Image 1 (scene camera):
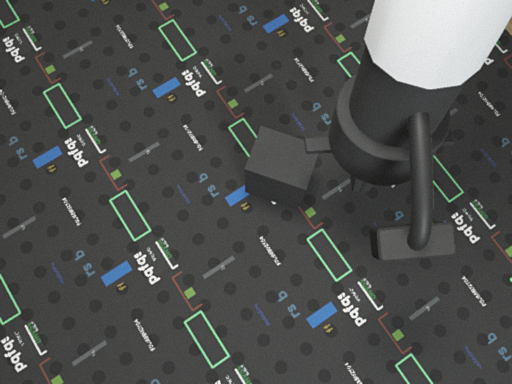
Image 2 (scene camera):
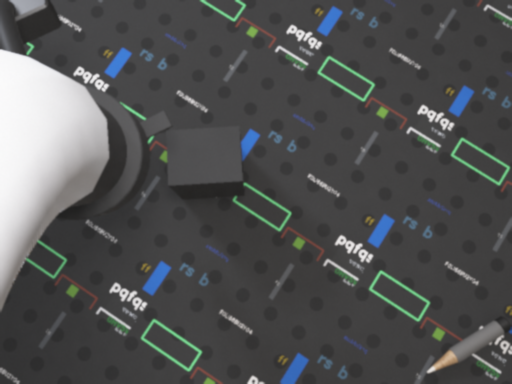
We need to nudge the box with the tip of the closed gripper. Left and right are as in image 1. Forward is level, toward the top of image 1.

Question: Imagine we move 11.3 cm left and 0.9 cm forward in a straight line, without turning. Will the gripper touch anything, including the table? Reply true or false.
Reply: true
